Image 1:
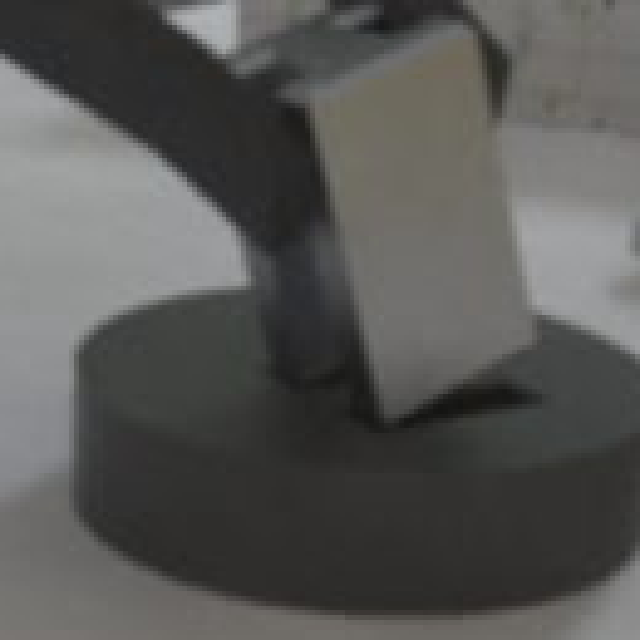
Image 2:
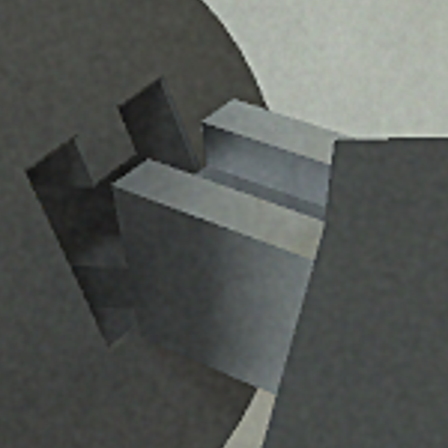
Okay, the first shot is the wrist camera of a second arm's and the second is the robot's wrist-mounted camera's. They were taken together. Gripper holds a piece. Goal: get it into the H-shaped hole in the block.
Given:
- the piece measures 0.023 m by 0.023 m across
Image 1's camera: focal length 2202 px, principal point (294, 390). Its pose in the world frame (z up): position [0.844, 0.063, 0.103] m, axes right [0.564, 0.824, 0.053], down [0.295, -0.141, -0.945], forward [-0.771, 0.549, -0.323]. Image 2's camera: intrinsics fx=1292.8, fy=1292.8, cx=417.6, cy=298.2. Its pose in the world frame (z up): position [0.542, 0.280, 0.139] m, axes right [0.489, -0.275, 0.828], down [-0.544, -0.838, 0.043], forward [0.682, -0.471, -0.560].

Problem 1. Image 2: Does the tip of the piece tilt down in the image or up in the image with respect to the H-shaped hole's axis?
Up
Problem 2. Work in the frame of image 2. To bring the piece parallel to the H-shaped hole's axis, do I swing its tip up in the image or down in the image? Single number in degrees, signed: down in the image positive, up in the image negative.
17
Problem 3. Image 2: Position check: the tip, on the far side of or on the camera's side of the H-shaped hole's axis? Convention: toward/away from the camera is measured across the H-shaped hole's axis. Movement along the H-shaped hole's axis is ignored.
Far side
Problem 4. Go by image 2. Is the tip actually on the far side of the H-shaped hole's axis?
Yes
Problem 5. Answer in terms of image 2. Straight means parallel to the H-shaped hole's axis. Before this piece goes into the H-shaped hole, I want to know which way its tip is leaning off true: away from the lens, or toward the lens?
Toward the lens
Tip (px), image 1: (405, 365)
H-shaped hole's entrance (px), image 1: (402, 384)
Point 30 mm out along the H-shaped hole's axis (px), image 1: (419, 144)
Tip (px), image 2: (179, 214)
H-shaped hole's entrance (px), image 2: (137, 211)
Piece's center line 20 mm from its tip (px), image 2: (307, 262)
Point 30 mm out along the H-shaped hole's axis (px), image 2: (323, 213)
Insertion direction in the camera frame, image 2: [-0.83, -0.04, 0.56]
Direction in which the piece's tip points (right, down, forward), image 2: [-0.85, -0.32, 0.41]
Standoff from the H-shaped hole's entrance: 3.7 mm
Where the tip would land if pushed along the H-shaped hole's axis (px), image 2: (158, 214)
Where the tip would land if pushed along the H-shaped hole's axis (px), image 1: (403, 394)
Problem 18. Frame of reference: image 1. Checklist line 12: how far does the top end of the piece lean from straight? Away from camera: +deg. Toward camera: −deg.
-10°
